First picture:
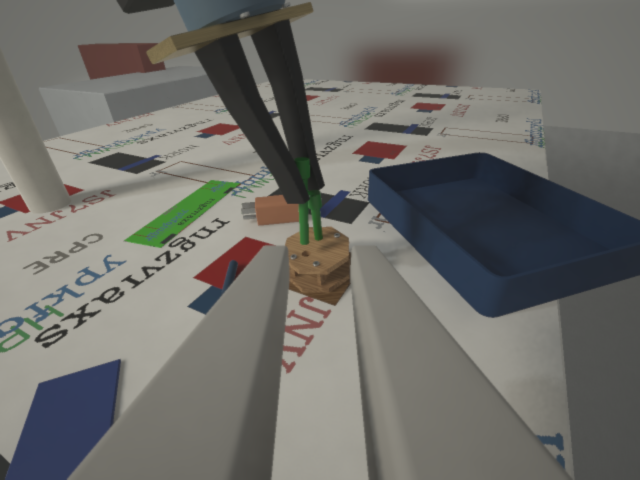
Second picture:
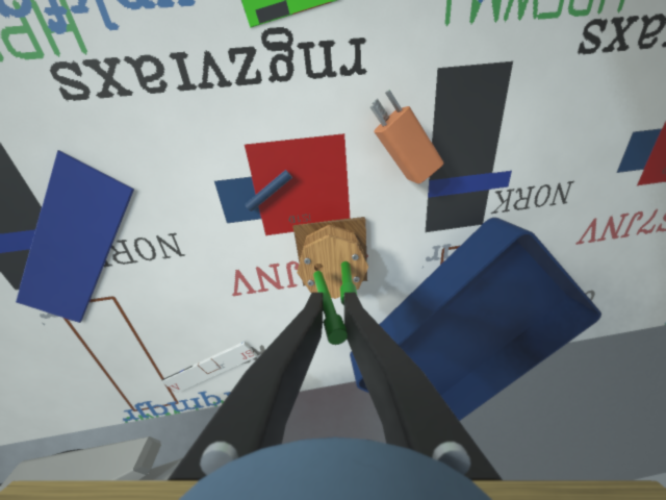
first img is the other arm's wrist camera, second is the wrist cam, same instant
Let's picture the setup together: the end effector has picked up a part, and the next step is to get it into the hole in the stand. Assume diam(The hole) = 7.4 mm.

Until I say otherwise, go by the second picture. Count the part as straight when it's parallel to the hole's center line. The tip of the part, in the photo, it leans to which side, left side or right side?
left
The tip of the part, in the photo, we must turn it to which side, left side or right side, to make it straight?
right
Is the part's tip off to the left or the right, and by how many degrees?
The left, 11.3°
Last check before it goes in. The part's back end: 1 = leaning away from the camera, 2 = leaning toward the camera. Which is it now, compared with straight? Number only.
2
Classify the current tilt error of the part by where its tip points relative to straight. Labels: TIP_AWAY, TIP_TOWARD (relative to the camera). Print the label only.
TIP_AWAY
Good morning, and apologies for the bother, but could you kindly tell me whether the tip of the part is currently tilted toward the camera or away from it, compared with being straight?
Away
